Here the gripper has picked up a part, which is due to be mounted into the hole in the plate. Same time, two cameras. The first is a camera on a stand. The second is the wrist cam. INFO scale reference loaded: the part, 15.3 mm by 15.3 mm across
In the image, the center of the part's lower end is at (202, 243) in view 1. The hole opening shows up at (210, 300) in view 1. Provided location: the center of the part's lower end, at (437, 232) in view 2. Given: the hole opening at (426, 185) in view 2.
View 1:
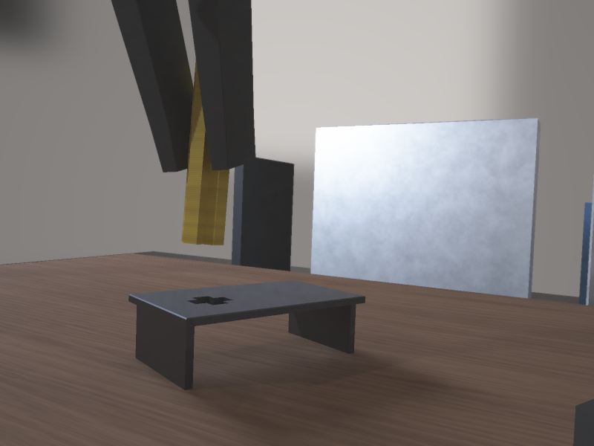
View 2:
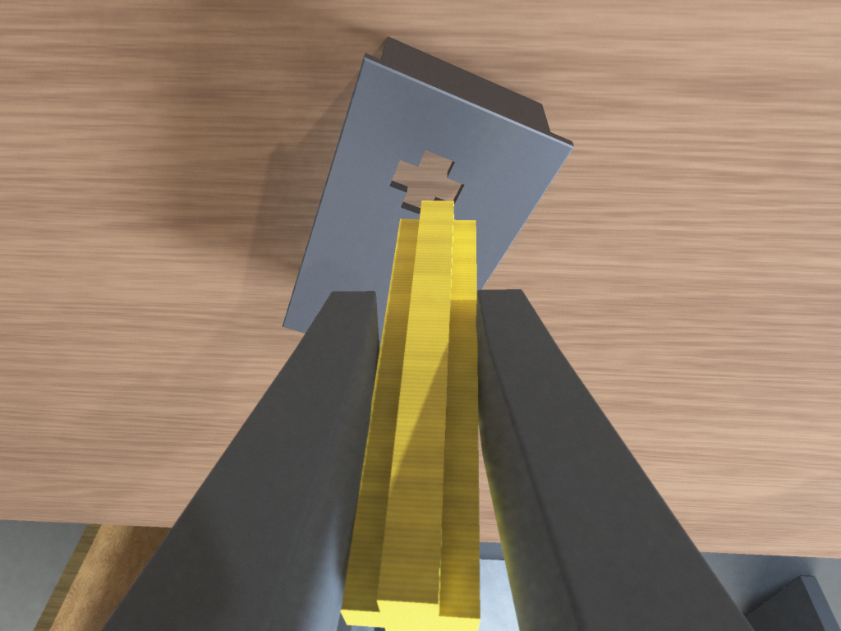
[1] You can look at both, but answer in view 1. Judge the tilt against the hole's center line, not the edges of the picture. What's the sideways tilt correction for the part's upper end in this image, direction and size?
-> Left, 3°
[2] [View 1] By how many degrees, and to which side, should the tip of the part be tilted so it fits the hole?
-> 3° to the right
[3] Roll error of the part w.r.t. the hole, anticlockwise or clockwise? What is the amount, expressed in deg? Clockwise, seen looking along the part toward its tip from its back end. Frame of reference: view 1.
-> anticlockwise, 23°
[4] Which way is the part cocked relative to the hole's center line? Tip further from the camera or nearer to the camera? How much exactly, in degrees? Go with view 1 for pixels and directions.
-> nearer, 1°
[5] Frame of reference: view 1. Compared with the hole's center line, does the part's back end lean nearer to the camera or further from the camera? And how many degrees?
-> further, 1°
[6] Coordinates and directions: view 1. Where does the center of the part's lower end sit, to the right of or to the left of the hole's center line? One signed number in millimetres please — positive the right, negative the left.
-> -3.6
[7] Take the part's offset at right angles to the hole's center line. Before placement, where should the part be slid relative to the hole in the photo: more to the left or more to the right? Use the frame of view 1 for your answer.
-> It should be slid more to the right.
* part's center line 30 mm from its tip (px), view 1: (208, 165)
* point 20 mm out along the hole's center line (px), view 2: (423, 234)
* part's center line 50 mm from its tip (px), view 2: (422, 452)
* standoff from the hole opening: 21.8 mm
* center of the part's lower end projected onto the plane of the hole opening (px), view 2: (439, 178)
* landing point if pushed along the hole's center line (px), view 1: (200, 300)
